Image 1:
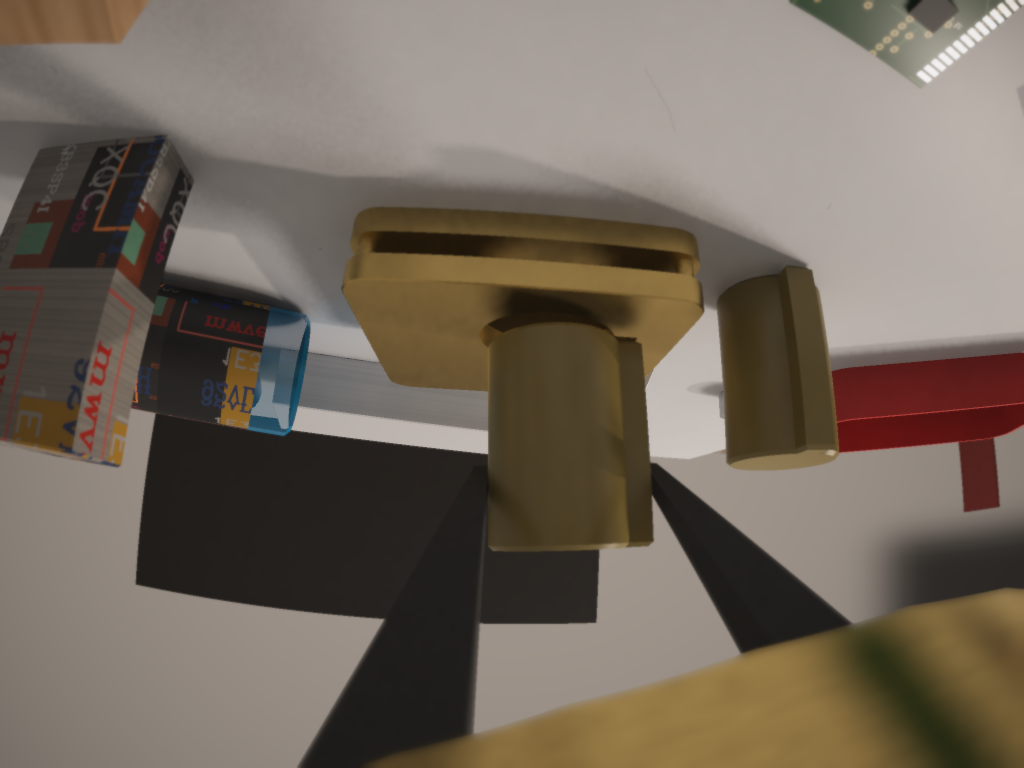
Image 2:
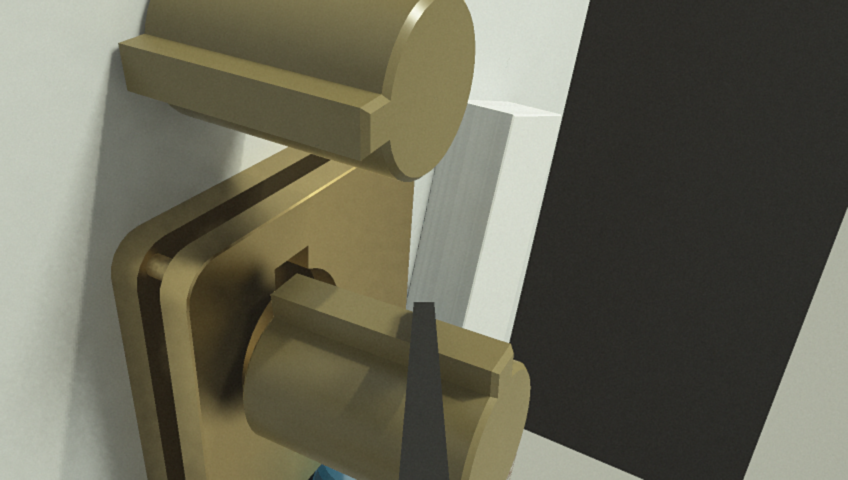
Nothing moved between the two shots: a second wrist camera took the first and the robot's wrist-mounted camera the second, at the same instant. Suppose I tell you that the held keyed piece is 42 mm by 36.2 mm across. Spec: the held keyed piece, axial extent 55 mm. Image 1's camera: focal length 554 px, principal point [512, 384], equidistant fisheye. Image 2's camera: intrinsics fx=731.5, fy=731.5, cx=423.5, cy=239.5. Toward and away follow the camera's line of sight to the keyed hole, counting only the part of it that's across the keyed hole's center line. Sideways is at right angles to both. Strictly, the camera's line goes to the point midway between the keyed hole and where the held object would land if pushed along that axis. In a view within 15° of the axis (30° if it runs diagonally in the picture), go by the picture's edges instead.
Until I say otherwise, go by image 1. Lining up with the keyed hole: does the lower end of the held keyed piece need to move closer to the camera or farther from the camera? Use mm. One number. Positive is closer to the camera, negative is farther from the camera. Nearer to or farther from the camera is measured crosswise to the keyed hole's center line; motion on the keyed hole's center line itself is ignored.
-7.9
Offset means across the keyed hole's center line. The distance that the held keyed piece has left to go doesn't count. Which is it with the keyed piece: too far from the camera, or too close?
Too close to the camera, 7.9 mm.
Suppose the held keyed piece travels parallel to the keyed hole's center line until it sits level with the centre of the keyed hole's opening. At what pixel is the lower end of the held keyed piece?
[553, 329]
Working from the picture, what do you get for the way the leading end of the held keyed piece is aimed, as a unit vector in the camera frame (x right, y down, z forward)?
[-0.01, -0.96, 0.28]
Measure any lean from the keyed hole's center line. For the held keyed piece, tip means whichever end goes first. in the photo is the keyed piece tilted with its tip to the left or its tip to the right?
left
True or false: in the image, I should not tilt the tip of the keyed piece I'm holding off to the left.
True
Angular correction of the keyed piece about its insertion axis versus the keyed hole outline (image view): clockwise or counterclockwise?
clockwise
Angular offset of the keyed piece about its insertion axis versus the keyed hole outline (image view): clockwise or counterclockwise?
counterclockwise
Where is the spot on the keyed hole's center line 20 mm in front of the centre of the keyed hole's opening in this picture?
[545, 405]
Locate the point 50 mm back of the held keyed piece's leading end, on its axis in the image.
[558, 529]
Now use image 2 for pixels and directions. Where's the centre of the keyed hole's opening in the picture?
[294, 342]
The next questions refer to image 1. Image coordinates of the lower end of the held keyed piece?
[553, 345]
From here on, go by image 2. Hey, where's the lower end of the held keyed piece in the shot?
[289, 363]
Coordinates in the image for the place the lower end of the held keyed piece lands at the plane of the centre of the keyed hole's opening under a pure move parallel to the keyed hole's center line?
[274, 356]
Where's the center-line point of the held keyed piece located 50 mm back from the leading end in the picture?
[477, 437]
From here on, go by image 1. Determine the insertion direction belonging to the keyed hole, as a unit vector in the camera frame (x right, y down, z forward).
[0.05, -0.96, 0.28]
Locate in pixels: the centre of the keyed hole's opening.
[547, 339]
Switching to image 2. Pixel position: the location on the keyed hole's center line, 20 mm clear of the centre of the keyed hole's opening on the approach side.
[360, 370]
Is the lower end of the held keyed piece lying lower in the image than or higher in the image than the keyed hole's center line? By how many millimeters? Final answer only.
lower, 5.1 mm
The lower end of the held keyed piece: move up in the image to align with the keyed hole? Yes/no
yes
